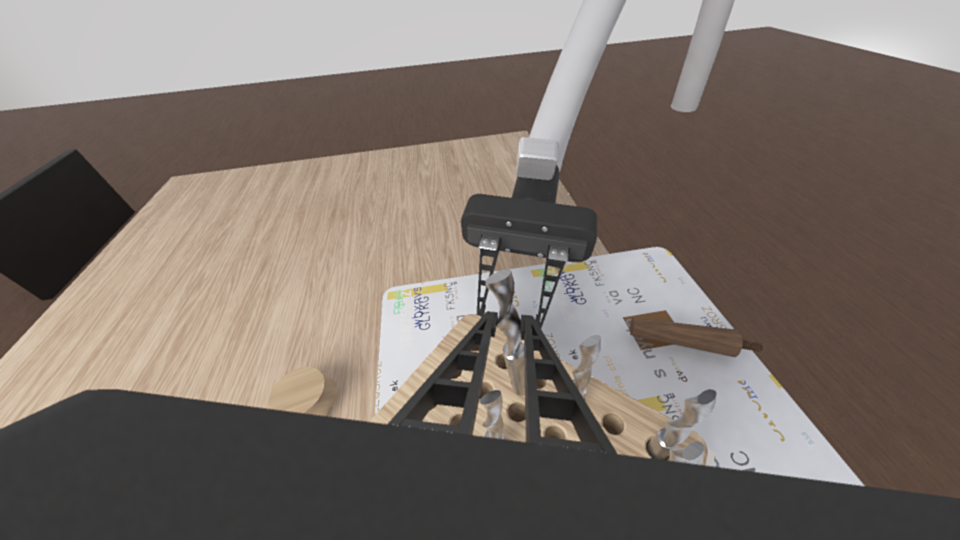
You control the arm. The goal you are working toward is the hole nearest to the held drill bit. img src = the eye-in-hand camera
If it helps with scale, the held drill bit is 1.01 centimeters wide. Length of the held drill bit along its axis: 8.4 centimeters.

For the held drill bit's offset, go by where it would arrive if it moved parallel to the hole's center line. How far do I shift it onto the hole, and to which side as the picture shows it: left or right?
2 mm to the left
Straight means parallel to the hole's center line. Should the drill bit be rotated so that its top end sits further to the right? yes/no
yes
